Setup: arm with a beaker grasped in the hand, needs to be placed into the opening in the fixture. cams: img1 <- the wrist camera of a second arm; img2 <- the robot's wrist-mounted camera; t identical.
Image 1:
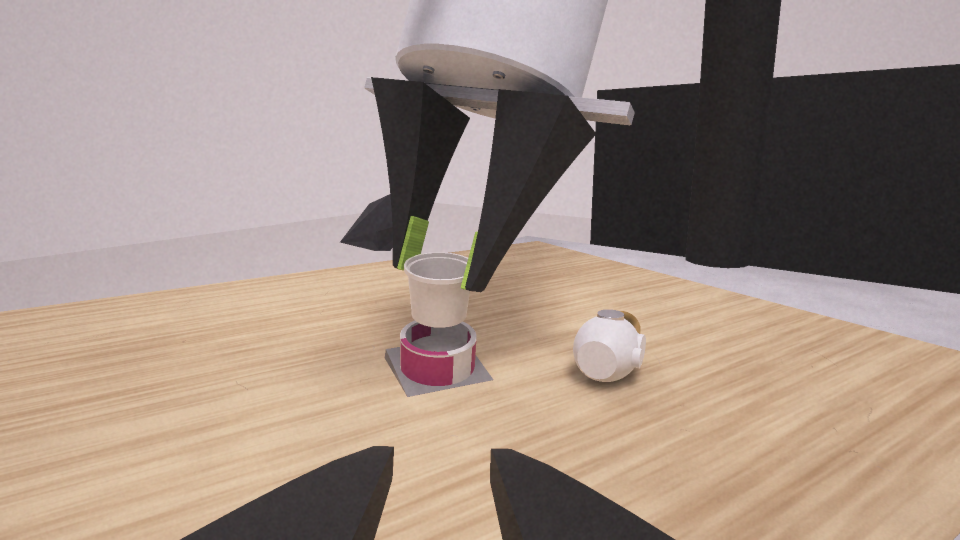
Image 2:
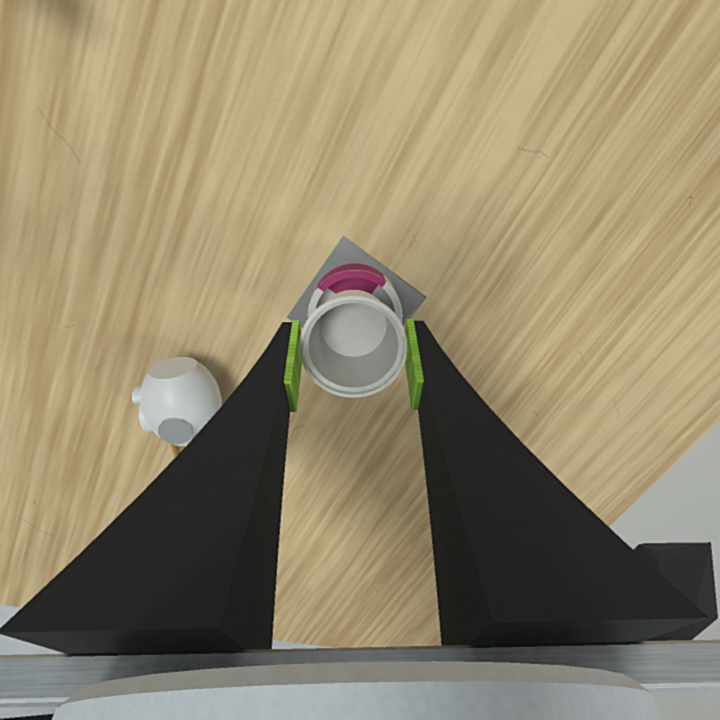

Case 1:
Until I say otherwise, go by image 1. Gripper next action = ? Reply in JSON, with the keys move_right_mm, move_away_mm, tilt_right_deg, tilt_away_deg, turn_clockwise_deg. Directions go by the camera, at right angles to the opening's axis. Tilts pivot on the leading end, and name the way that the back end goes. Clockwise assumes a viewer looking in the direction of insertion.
{"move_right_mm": -0.1, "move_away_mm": 1.1, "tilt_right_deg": 0, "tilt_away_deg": 0, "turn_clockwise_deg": 0}
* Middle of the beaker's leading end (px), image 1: (439, 314)
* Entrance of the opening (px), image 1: (438, 334)
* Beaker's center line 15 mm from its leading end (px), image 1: (440, 285)
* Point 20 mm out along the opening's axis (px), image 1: (439, 296)
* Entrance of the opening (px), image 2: (355, 318)
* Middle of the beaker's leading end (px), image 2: (353, 325)
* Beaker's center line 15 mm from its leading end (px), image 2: (353, 338)
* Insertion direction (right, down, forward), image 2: [-0.02, -0.38, 0.92]
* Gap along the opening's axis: 0.012 m
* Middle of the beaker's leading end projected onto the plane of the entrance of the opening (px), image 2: (353, 316)
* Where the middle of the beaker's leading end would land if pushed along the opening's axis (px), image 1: (438, 335)
